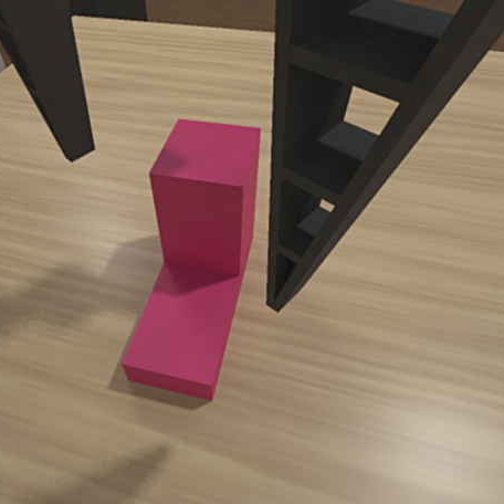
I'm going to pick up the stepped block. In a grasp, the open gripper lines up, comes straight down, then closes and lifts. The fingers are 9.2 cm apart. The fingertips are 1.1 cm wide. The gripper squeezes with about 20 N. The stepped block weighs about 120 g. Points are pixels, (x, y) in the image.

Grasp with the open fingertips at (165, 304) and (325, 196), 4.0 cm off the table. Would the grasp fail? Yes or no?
Yes
